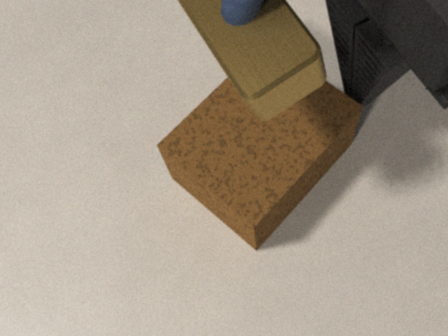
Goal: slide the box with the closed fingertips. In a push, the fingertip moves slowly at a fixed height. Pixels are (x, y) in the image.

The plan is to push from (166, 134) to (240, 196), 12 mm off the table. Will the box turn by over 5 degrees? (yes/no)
yes
